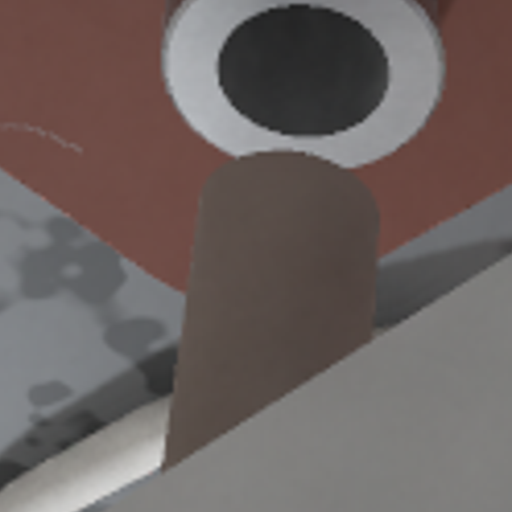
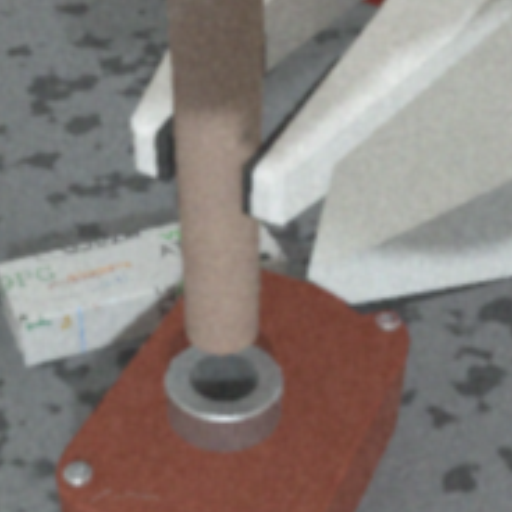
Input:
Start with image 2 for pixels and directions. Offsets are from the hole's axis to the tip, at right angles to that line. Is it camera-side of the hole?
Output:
Yes.
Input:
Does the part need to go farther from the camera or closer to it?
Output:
Farther from the camera, by 1.6 mm.
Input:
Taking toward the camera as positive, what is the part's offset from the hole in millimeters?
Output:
1.6 mm
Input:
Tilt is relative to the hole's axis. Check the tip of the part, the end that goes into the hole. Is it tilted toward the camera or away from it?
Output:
Away from it
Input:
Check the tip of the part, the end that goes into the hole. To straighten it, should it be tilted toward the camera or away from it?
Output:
Toward the camera
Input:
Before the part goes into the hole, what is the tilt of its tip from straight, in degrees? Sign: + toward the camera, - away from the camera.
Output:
-6.9°
